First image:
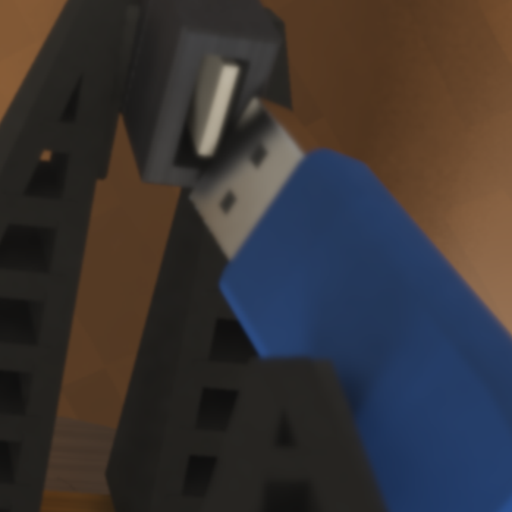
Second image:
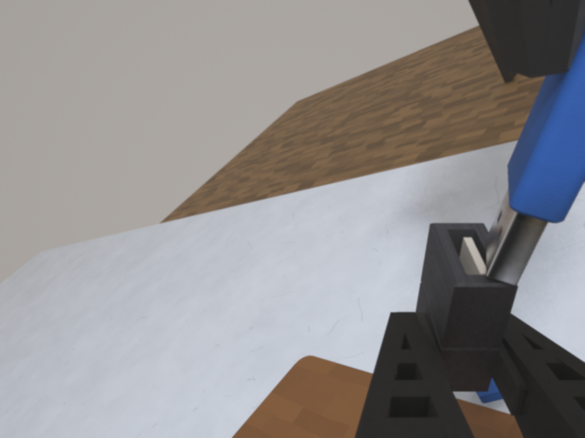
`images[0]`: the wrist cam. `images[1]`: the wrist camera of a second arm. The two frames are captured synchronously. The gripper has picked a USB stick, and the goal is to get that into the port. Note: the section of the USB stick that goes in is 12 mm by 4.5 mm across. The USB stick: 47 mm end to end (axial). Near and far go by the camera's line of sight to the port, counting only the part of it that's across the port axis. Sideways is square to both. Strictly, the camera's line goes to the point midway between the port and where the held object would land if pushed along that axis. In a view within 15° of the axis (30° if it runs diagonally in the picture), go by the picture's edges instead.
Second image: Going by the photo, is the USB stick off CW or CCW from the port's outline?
It's off 18° CW.
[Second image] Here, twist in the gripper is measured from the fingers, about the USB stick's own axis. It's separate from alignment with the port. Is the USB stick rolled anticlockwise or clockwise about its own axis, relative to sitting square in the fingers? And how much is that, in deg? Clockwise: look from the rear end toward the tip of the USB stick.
30 degrees clockwise
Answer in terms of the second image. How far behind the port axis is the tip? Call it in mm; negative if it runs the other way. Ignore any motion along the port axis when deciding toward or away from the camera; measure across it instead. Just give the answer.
-1.7
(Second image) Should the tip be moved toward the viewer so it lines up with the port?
No
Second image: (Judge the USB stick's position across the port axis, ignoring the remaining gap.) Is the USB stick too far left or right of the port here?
right
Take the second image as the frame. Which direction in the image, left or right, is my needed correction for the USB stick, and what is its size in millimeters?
Left, 4.6 mm
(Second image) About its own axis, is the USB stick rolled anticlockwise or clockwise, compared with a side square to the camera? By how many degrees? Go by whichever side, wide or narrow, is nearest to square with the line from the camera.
13 degrees anticlockwise
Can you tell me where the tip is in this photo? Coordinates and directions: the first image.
[238, 153]
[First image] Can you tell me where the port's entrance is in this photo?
[210, 114]
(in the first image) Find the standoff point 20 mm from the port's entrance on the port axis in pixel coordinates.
[262, 235]
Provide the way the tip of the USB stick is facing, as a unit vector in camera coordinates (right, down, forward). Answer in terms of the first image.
[-0.25, -0.52, 0.82]
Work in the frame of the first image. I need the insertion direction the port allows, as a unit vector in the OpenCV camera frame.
[-0.09, -0.50, 0.86]
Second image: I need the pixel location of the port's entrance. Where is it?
[470, 250]
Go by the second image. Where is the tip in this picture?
[500, 259]
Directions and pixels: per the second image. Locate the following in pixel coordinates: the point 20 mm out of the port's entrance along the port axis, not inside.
[496, 134]
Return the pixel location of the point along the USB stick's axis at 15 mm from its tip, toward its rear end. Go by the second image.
[540, 175]
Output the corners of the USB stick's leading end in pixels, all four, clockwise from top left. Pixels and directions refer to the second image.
[486, 236], [514, 244], [516, 287], [485, 277]
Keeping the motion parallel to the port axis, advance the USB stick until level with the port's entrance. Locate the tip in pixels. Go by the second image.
[499, 263]
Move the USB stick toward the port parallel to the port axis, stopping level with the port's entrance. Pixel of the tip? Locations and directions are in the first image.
[237, 149]
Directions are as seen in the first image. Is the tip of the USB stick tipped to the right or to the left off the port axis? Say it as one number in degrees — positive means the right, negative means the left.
-8
